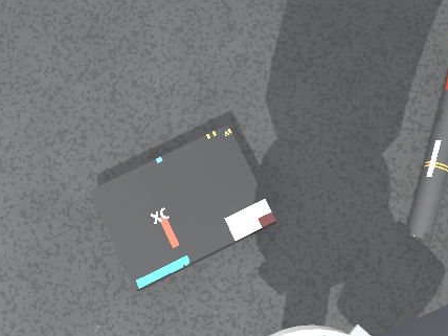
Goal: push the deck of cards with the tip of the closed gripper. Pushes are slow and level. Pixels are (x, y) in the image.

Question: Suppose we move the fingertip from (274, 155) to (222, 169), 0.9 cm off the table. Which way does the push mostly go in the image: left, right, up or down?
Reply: left

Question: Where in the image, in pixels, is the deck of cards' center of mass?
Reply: (184, 207)

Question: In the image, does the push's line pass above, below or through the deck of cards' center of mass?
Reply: Above it

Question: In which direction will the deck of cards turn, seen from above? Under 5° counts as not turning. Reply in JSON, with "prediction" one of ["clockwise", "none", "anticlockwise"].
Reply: {"prediction": "anticlockwise"}
